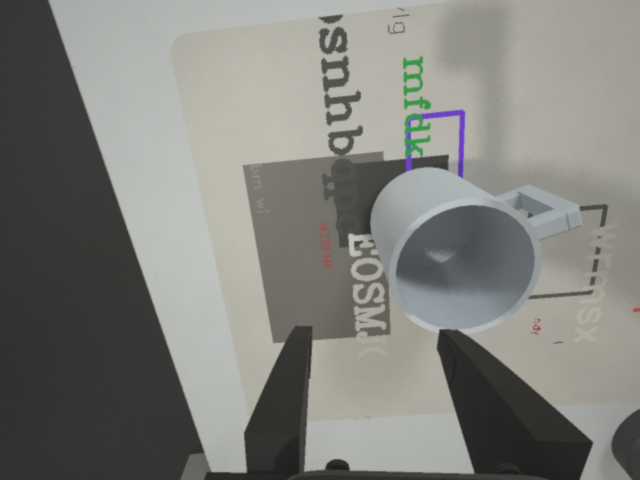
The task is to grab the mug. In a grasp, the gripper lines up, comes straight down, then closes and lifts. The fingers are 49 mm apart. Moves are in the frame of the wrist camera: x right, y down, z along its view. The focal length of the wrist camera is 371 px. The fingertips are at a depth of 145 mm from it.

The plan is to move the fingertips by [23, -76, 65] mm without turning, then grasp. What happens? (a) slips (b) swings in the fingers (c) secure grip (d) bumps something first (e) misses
d

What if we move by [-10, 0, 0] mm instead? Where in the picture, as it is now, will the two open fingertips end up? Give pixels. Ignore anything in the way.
[286, 336] and [411, 338]

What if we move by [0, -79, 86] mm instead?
[315, 173] and [393, 174]

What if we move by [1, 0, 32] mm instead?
[315, 318] and [418, 321]

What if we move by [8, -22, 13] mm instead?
[332, 277] and [448, 280]

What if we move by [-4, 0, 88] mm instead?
[309, 299] and [387, 301]

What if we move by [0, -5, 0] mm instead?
[312, 322] and [437, 325]

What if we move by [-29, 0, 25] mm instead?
[250, 321] and [356, 324]

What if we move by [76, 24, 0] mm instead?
[507, 396] and [633, 399]
